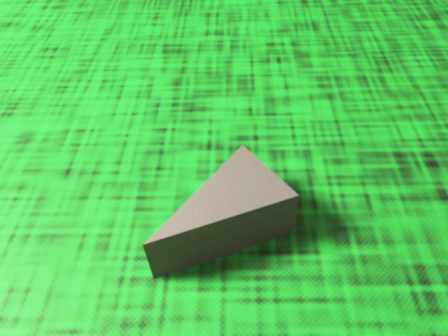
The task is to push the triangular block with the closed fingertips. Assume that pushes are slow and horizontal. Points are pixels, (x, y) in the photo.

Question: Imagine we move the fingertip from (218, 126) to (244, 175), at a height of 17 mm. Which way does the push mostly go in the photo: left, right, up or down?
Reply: down

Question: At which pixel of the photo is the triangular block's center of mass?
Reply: (231, 210)

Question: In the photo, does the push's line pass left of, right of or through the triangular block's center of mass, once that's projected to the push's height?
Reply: Right of it

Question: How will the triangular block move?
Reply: It slides, and turns clockwise by about 25° (seen from above).
